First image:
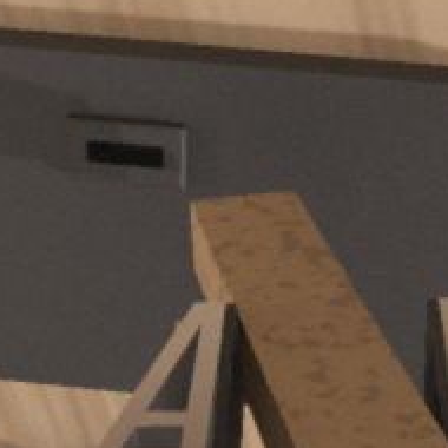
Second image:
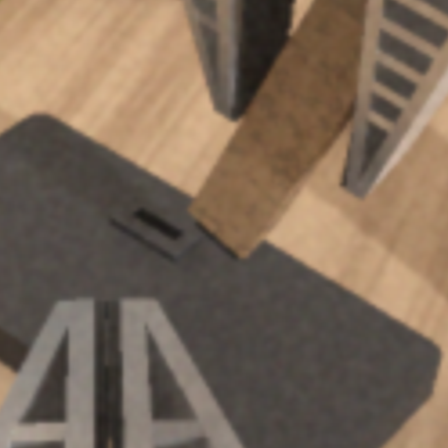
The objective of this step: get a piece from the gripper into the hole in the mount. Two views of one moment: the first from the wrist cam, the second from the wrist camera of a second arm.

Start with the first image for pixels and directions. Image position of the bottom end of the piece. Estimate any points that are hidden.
[234, 209]
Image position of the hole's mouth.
[124, 154]
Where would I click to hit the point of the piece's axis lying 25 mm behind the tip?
[275, 293]
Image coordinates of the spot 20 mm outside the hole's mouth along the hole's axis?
[83, 204]
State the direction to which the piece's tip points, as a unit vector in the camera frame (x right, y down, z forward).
[-0.25, -0.50, 0.83]
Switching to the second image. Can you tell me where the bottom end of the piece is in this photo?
[218, 239]
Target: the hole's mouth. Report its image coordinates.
[157, 223]
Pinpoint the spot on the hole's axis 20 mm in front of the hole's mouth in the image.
[161, 142]
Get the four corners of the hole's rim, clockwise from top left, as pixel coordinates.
[130, 214], [141, 206], [184, 232], [174, 241]
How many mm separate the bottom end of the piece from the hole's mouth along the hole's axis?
8.7 mm
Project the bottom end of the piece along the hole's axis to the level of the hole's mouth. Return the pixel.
[215, 273]
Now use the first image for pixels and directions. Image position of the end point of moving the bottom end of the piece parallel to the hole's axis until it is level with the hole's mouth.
[245, 187]
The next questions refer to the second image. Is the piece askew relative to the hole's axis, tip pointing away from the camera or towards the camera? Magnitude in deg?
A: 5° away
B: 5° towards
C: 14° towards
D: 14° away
D
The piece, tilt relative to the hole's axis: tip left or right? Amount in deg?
15° left
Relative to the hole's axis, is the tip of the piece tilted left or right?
Left
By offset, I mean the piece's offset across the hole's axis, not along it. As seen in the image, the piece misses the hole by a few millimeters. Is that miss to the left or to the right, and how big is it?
To the right, 11.2 mm
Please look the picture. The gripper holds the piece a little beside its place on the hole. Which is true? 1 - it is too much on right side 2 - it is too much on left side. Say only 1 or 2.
1
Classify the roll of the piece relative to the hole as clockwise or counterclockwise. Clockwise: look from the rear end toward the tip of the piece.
Counterclockwise
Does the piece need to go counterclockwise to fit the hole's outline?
No
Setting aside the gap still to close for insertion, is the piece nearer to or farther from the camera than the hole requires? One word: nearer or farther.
nearer
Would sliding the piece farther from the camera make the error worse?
No
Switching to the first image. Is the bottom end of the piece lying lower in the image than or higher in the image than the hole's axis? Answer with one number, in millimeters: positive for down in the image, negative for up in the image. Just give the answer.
+4.0
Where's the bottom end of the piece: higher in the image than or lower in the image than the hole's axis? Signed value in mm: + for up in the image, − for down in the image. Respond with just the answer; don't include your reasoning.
-4.0
